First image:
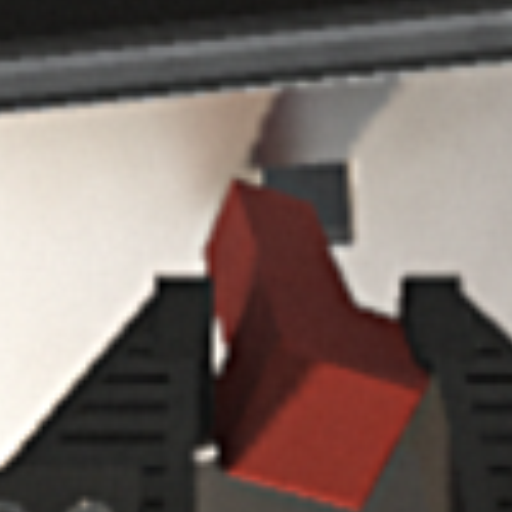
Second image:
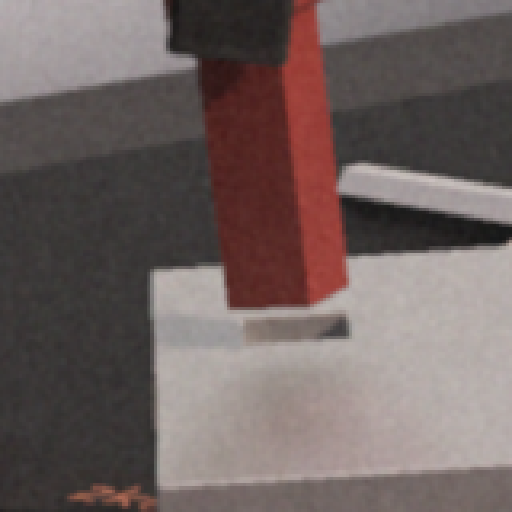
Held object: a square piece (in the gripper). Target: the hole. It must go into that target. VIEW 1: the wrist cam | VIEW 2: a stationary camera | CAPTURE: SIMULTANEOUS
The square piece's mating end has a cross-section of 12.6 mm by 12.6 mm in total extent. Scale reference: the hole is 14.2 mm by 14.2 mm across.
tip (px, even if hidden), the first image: (255,226)
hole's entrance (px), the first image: (309,208)
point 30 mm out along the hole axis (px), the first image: (335,306)
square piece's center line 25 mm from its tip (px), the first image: (280,299)
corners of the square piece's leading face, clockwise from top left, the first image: (234,178), (307,203), (276,271), (204,248)
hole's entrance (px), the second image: (296,328)
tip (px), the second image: (288,299)
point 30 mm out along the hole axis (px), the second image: (284,116)
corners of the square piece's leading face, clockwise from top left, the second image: (231,310), (268,291), (345,288), (309,308)
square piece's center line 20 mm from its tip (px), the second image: (271,156)
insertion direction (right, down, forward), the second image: [0.08, 0.94, 0.32]
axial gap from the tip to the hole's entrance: 6.3 mm
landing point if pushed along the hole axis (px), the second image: (291,344)
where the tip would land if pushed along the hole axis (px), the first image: (252,207)

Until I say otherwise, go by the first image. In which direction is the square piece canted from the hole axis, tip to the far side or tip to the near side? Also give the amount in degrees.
far side, 3 deg

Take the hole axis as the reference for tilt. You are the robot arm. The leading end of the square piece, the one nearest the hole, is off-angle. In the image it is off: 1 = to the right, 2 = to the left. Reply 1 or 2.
2

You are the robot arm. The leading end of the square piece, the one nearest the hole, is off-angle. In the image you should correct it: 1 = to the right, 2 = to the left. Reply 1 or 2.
1

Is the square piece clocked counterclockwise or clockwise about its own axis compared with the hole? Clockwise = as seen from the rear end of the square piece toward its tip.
clockwise

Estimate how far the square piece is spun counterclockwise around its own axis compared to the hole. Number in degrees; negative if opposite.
-27

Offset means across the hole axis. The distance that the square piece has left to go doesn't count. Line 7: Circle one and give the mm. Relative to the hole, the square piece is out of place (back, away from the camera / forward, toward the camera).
Forward, toward the camera, 2.3 mm

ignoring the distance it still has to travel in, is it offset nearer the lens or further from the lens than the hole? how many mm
nearer the lens, 2.3 mm

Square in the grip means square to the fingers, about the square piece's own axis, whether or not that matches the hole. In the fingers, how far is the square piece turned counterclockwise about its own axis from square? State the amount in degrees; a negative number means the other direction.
-22
